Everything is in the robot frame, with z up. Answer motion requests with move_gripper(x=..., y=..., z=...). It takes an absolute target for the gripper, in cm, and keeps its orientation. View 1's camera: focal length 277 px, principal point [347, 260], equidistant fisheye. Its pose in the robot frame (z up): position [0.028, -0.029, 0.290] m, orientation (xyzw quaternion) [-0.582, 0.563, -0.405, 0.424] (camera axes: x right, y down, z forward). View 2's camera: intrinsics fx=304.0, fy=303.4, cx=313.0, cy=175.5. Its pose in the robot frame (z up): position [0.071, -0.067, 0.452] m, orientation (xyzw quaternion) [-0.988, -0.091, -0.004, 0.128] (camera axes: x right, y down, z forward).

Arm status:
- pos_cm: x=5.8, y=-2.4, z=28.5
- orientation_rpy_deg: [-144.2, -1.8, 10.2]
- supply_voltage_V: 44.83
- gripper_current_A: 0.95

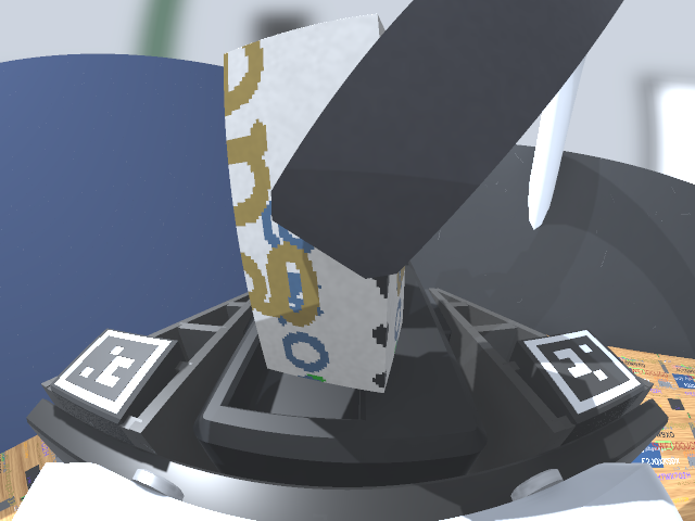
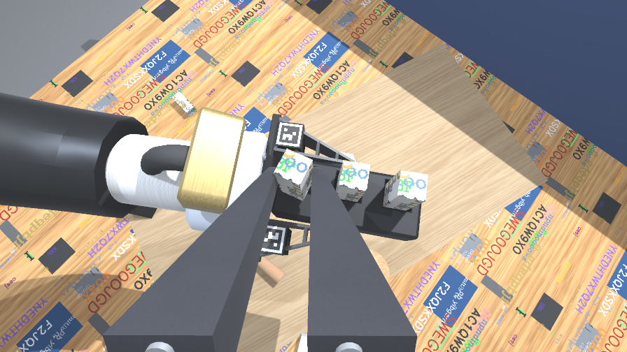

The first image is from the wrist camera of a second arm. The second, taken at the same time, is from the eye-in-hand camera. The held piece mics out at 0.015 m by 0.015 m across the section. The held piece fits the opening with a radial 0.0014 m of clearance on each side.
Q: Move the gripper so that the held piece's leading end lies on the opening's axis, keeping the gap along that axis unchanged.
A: move_gripper(x=5.8, y=-1.8, z=28.5)

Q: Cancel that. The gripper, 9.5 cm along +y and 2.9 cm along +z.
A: move_gripper(x=5.8, y=7.1, z=31.4)

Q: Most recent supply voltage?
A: 44.83 V
